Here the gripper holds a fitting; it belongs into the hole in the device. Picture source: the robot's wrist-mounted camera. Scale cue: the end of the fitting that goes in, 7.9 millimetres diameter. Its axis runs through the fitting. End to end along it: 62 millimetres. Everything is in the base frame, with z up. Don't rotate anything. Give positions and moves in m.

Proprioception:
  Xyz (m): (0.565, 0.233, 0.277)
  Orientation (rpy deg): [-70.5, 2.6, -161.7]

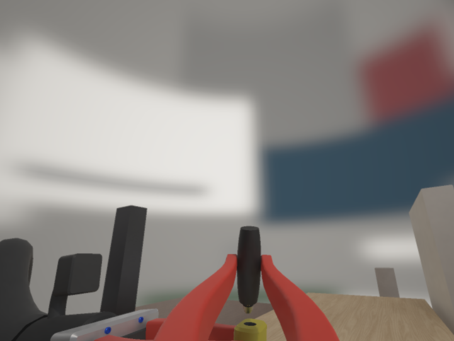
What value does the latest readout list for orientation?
[-70.5, 2.6, -161.7]
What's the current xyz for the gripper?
(0.565, 0.233, 0.277)
